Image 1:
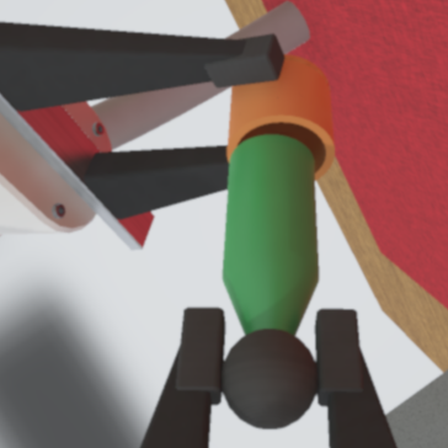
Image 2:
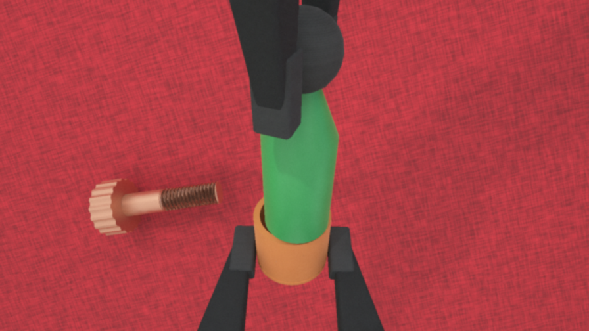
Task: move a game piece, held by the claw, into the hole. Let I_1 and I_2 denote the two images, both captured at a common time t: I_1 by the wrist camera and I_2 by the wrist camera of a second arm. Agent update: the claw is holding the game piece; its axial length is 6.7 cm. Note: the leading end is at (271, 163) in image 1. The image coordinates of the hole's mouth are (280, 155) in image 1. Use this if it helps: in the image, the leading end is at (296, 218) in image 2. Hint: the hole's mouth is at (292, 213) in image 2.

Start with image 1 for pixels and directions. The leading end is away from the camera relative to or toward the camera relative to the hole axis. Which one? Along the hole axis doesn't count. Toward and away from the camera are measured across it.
Away
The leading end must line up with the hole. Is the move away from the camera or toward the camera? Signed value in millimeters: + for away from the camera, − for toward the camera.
-2
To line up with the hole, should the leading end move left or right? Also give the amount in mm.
2 mm right
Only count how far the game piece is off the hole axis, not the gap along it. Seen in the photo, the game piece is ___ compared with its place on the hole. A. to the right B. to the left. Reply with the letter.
B
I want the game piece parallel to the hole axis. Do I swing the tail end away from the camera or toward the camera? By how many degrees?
0 deg
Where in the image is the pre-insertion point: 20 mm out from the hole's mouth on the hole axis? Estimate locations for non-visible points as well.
(280, 217)
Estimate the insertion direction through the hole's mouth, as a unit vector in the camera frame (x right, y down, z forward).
[0.01, -0.79, 0.61]
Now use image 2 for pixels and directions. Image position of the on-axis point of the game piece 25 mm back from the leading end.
(298, 161)
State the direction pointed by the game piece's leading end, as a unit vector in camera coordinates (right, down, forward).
[-0.02, 0.78, 0.62]
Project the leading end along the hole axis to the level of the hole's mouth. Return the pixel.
(296, 220)
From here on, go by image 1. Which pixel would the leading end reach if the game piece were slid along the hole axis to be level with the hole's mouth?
(271, 161)
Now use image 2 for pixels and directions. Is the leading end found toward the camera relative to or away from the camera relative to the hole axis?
Toward
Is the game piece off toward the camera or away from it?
toward
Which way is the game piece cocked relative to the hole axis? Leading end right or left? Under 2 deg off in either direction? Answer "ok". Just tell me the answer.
ok
